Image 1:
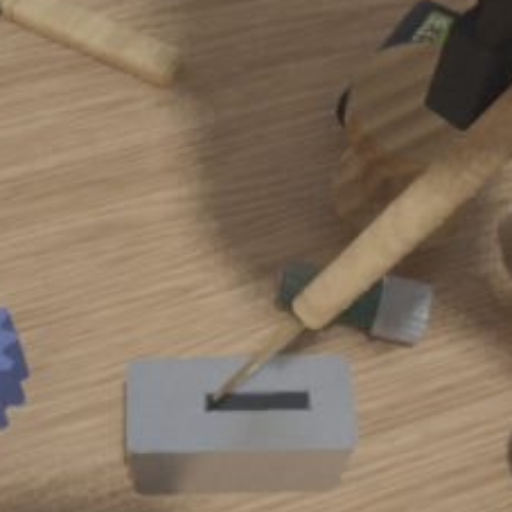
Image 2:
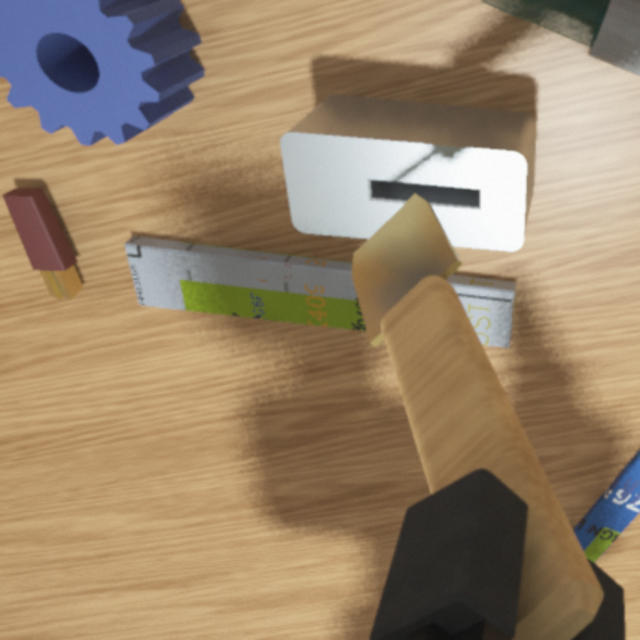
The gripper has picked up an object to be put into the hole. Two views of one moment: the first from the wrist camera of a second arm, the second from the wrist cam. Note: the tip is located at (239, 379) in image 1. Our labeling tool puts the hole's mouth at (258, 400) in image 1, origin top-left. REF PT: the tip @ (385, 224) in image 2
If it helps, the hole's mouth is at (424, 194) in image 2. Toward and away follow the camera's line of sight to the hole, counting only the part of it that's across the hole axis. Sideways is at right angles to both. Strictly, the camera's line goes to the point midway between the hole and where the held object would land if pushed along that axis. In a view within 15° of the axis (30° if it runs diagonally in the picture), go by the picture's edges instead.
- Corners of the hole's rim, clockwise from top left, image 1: (206, 393), (309, 391), (311, 408), (206, 410)
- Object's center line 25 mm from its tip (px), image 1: (292, 330)
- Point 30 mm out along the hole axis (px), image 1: (268, 343)
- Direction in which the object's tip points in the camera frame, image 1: [-0.43, 0.46, 0.78]
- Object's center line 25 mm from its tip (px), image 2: (406, 277)
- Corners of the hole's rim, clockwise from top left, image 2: (369, 180), (478, 190), (478, 208), (371, 198)
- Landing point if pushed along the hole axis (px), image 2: (401, 197)
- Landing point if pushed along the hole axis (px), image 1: (236, 405)

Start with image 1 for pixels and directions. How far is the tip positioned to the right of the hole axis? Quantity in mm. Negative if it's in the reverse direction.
-5.4

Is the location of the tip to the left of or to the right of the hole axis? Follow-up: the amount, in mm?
5.4 mm left

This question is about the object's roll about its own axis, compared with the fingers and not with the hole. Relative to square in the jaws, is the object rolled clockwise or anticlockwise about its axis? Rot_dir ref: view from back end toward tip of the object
Anticlockwise

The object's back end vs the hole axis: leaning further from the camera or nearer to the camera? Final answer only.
Further

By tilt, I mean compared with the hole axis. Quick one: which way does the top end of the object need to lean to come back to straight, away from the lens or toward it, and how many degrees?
Toward the lens, 5.8°

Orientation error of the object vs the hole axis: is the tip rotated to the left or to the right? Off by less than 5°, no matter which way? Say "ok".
Left

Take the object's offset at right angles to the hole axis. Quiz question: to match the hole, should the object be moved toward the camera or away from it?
Away from it

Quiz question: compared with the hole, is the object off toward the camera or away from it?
Toward it

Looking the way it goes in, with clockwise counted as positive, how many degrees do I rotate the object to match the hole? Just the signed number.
+42.9

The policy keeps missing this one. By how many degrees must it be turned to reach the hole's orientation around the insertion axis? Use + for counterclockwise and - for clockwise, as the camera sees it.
-42.9°

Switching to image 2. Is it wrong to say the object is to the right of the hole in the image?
Yes

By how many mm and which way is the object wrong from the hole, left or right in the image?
4.5 mm left

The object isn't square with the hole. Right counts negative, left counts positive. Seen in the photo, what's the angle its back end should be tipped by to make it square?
21.0°
